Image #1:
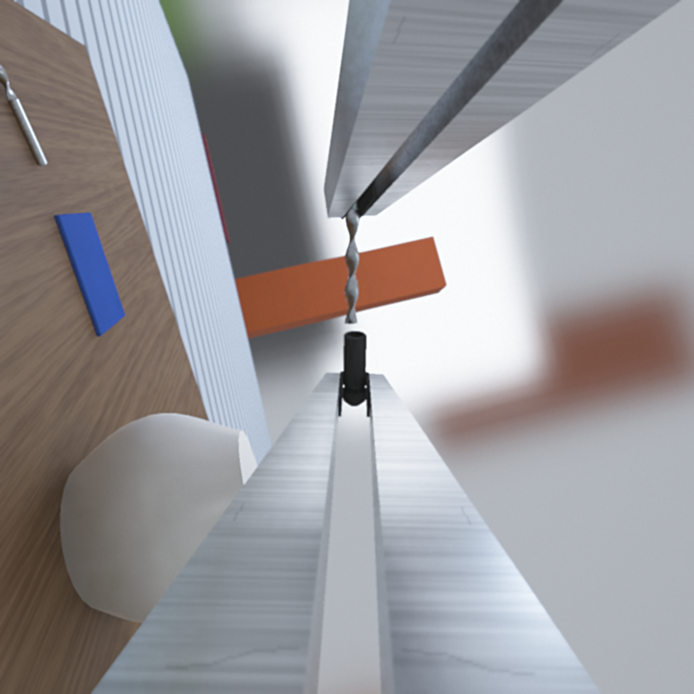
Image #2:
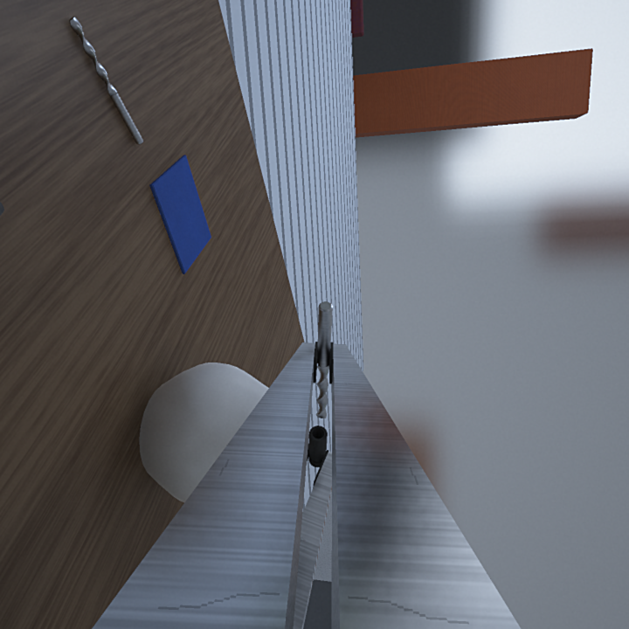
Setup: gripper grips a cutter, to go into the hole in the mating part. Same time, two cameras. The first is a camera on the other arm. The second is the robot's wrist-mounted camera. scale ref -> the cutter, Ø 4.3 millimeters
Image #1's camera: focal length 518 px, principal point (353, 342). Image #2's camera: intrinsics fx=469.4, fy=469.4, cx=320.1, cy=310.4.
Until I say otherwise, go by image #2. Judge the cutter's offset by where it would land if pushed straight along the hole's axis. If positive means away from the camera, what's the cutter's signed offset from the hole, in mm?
+7 mm

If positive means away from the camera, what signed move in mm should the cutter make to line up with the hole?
-7 mm
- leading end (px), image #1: (351, 323)
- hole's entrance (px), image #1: (355, 334)
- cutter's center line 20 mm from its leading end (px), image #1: (351, 260)
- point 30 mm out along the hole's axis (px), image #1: (357, 234)
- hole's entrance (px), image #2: (318, 433)
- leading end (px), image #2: (321, 416)
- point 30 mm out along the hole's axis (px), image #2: (319, 390)
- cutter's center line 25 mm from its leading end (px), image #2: (322, 380)
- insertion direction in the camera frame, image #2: [-0.02, 0.68, 0.73]
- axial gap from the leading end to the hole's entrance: 1 mm
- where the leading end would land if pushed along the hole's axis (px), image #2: (321, 417)
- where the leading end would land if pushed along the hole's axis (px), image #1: (351, 325)

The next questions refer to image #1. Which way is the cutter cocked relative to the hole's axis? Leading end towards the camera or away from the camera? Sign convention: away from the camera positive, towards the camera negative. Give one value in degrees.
0.1
